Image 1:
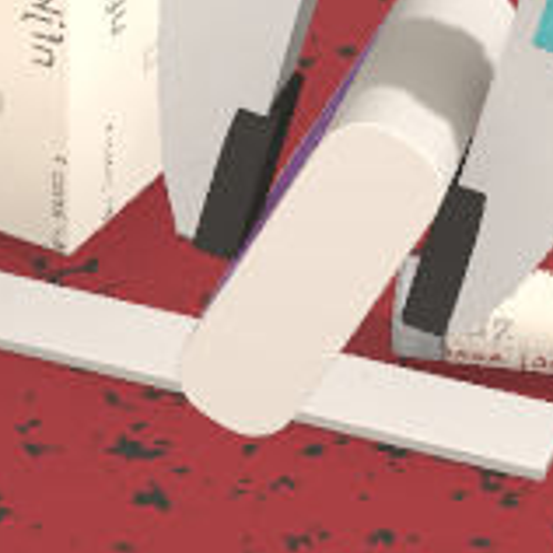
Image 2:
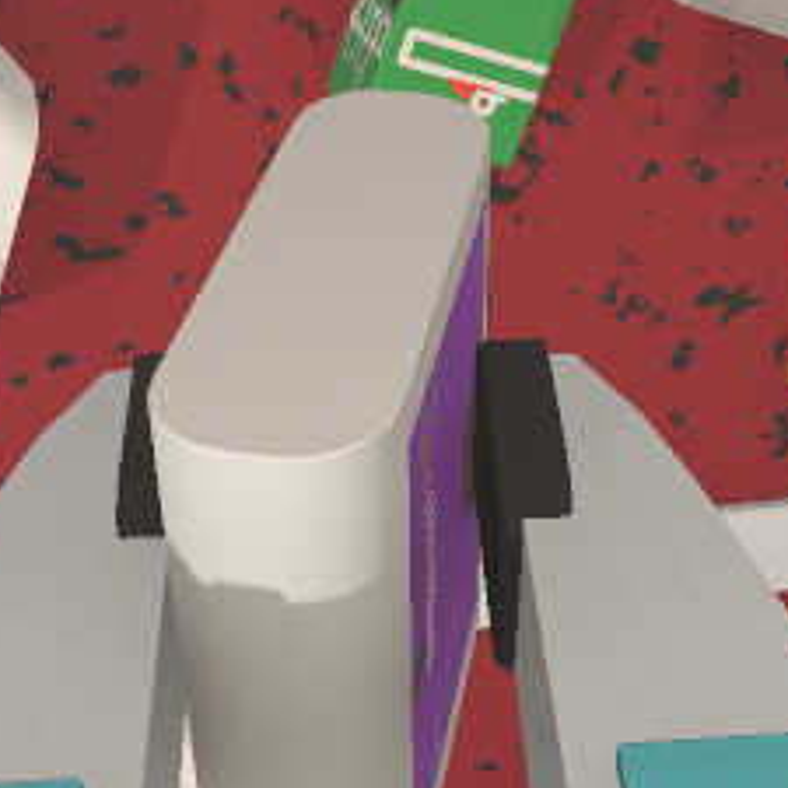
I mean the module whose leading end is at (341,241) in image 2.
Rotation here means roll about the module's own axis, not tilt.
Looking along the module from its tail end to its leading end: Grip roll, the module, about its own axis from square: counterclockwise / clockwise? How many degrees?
Counterclockwise, 15 degrees
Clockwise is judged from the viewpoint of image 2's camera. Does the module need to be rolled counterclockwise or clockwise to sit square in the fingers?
Counterclockwise
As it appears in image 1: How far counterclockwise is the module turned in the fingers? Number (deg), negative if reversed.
-15
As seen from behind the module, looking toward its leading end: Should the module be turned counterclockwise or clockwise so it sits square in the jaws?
Clockwise
